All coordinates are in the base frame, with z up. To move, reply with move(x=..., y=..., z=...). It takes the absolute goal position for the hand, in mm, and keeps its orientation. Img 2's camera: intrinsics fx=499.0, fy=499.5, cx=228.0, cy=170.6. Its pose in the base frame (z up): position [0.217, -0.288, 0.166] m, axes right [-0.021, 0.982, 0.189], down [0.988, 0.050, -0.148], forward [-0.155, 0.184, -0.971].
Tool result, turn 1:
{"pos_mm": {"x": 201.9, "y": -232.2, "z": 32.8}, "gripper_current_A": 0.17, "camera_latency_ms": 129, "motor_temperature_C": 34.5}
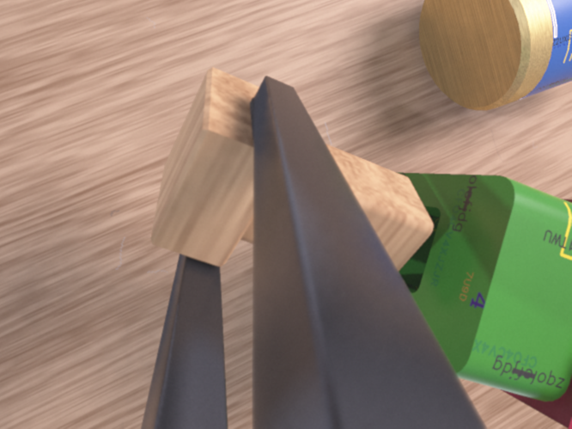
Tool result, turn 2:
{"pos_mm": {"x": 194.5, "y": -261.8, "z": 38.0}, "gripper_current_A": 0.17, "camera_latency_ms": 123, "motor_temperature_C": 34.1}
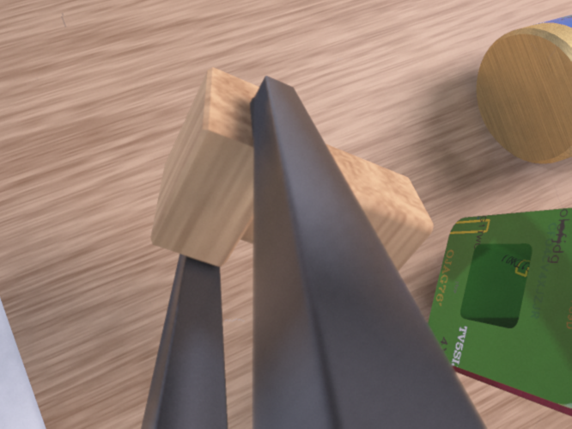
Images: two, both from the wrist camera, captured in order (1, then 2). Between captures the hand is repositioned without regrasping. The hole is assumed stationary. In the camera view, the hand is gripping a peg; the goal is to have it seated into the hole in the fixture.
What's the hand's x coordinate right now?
194.5
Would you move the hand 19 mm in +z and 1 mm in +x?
move(x=195.5, y=-261.8, z=57.0)
